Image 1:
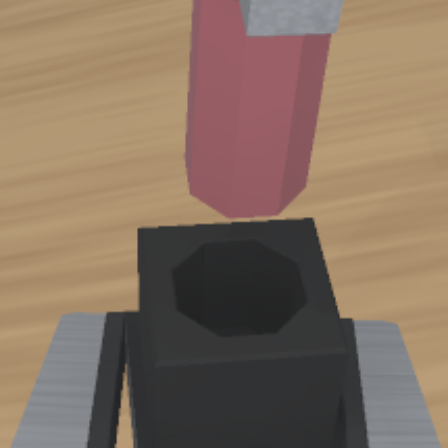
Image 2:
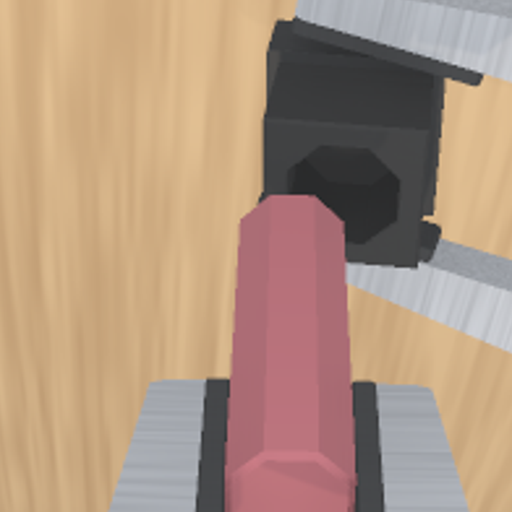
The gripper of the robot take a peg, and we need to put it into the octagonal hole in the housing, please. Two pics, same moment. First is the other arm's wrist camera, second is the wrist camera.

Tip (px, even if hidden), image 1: (244, 176)
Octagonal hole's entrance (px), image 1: (239, 284)
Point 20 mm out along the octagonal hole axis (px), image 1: (252, 127)
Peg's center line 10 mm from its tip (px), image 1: (252, 102)
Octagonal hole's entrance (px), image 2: (342, 196)
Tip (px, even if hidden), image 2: (291, 235)
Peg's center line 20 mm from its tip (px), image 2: (290, 347)
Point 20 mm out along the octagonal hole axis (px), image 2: (325, 296)
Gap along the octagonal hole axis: 10.1 mm
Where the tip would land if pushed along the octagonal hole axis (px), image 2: (301, 189)
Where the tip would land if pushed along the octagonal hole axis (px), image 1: (238, 250)
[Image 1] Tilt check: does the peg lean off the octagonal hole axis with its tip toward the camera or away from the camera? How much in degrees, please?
Away, 6°
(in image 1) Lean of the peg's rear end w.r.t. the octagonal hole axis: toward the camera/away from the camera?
Toward
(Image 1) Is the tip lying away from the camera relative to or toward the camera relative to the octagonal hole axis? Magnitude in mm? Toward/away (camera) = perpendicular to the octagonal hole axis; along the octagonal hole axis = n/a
Away, 4.8 mm
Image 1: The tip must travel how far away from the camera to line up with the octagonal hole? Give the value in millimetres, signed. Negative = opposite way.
-4.8
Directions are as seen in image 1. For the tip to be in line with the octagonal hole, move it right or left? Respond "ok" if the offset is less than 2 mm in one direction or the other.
ok
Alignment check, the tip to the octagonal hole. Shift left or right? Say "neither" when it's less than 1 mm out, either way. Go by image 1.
neither
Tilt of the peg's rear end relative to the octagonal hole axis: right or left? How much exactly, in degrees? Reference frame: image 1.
Right, 1°
